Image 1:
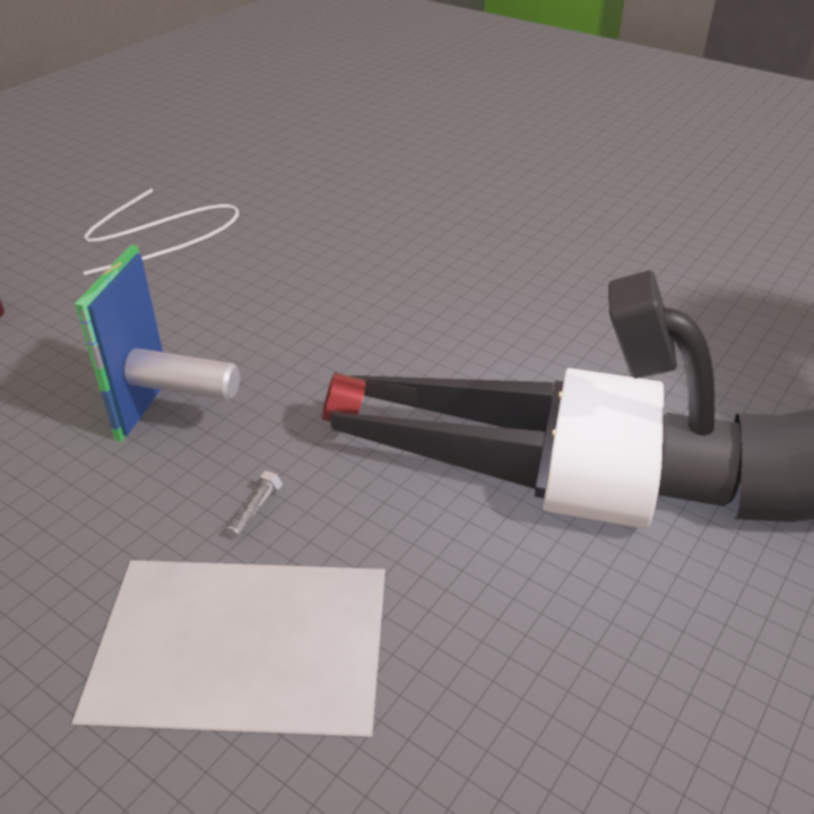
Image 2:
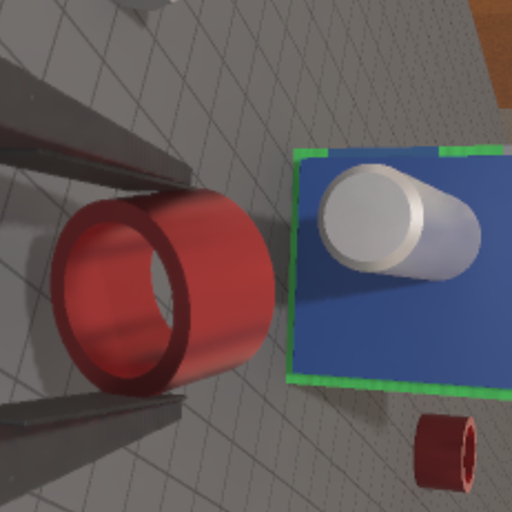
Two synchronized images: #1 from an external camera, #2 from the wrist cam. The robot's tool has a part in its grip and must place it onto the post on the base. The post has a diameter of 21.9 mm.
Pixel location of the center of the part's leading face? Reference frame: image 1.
(327, 395)
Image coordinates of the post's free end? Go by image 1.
(233, 382)
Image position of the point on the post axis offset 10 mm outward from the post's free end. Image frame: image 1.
(249, 385)
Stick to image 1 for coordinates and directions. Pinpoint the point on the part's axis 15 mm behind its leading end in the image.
(351, 402)
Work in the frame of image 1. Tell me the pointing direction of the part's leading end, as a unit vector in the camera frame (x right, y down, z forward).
[-0.95, -0.25, -0.17]
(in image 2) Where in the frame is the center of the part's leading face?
(202, 280)
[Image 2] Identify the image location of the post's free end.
(366, 216)
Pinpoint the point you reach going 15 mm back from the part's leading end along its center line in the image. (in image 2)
(135, 295)
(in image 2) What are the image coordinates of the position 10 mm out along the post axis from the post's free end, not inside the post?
(352, 212)
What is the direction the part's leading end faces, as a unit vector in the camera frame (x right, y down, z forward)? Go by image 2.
[0.66, -0.11, 0.74]
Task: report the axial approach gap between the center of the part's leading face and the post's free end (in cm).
5.26 cm
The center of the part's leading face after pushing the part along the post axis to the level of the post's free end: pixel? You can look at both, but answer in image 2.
(310, 287)
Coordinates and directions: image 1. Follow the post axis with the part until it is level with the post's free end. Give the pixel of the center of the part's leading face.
(245, 382)
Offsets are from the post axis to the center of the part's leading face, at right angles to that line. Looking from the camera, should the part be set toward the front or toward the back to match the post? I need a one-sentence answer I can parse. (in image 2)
It should be set toward the front.
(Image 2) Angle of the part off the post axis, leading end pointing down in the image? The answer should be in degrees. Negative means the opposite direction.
-13
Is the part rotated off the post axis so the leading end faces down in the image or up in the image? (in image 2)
up
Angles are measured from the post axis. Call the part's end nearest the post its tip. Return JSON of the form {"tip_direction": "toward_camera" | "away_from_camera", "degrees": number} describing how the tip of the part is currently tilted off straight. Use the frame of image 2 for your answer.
{"tip_direction": "toward_camera", "degrees": 16}
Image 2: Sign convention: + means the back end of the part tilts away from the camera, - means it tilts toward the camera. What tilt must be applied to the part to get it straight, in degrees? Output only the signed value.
-16
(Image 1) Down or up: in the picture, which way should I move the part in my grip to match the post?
down
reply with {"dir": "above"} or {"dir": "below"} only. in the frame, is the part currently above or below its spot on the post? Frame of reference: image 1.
{"dir": "above"}
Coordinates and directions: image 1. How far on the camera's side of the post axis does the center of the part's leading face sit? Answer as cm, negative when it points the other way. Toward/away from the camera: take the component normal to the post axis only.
-1.84
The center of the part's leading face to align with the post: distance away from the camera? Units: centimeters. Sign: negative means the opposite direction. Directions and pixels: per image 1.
-1.84
